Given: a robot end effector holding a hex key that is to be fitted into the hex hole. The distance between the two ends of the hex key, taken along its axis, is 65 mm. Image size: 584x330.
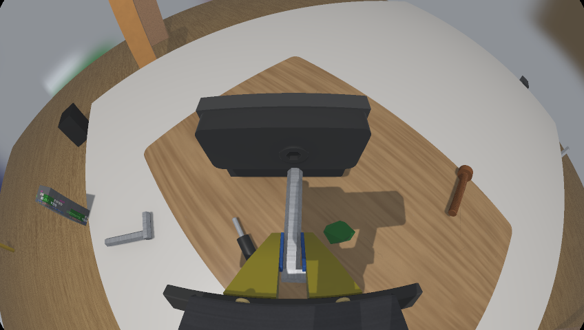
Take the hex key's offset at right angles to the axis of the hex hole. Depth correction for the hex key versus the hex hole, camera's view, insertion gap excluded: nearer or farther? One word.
nearer
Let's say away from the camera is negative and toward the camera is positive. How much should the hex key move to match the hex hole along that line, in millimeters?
+5.0 mm
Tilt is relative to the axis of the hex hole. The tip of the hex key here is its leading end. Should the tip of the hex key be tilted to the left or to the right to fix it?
The tip should be tilted to the left.
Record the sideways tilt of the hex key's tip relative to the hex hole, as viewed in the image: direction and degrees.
Right, 2°
